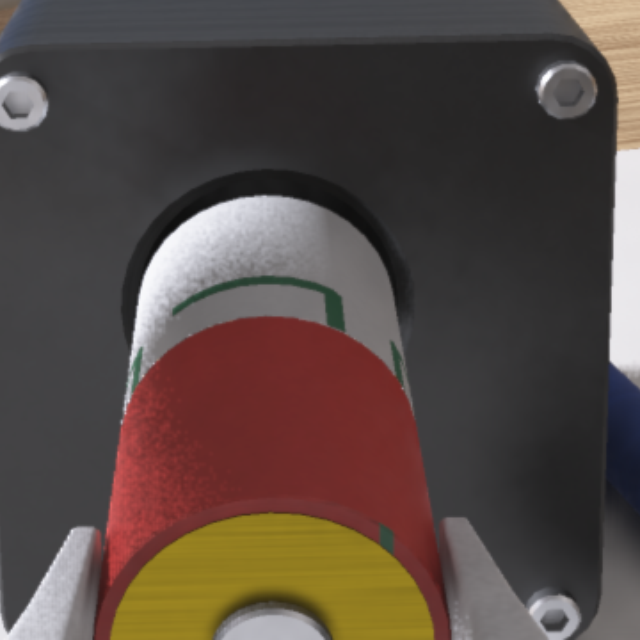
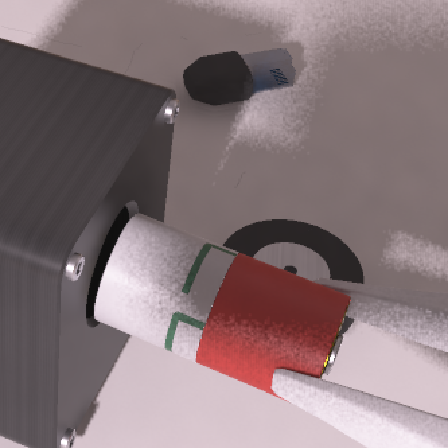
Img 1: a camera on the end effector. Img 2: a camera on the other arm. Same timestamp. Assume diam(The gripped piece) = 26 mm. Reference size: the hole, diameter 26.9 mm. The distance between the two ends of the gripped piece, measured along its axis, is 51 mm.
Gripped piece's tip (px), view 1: (266, 310)
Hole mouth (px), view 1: (268, 308)
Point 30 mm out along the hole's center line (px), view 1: (271, 458)
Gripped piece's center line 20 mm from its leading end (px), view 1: (268, 419)
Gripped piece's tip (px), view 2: (116, 265)
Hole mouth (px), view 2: (113, 264)
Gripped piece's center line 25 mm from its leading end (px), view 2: (220, 308)
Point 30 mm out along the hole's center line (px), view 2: (239, 309)
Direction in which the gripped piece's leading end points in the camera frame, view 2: [-0.89, -0.35, 0.30]
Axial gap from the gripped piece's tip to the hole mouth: 0.0010 m
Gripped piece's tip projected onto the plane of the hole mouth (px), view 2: (112, 264)
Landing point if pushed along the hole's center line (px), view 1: (266, 306)

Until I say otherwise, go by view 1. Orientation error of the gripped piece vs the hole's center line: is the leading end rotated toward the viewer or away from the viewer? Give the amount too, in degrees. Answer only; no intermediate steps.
4° toward

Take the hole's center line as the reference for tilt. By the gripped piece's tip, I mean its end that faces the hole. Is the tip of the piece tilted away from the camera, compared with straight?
No

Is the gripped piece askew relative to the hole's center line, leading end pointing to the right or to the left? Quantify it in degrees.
0°

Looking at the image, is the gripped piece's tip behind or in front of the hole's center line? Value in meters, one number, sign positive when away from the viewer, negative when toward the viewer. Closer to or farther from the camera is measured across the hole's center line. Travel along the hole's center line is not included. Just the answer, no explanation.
-0.0002

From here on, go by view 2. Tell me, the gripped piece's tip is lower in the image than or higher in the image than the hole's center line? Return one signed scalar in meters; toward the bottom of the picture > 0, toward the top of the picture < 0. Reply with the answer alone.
0.0000
